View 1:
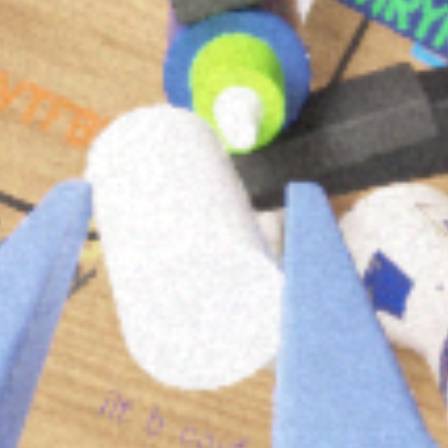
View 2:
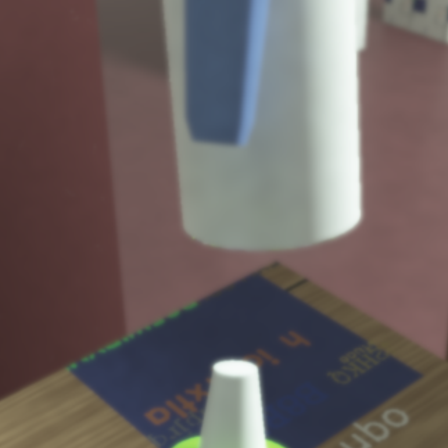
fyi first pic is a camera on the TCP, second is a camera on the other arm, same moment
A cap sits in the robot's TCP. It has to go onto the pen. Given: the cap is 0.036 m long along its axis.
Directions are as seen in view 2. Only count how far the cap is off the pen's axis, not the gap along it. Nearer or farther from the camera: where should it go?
nearer
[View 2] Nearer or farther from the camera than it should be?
farther
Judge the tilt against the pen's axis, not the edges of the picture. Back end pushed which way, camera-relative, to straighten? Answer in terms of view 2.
Away from the camera.
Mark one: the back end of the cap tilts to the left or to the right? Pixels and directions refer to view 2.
left
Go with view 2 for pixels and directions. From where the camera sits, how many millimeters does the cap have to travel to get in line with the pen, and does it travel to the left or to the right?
3 mm, to the left
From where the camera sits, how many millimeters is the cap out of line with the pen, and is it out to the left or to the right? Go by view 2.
3 mm, to the right
